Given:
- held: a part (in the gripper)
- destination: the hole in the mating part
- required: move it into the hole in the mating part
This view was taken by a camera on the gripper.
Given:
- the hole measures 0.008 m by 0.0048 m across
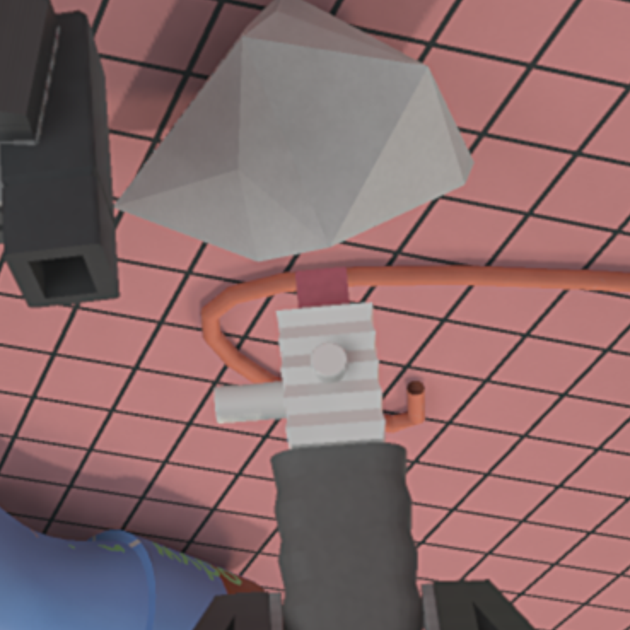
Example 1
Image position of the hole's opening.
(63, 277)
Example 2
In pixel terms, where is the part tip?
(322, 285)
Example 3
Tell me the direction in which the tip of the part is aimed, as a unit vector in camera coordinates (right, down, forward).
[-0.01, -0.90, 0.43]
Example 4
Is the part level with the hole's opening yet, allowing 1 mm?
yes
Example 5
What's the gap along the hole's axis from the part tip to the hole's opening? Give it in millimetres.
1 mm
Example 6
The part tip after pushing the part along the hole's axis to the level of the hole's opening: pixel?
(321, 279)
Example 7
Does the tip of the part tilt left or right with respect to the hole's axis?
right
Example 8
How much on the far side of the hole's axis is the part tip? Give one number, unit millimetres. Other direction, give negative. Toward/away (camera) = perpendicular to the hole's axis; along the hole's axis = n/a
5
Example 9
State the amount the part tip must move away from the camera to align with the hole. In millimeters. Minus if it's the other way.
-5
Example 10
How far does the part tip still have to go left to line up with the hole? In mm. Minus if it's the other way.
22
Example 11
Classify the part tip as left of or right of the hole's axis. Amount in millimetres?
right, 22 mm
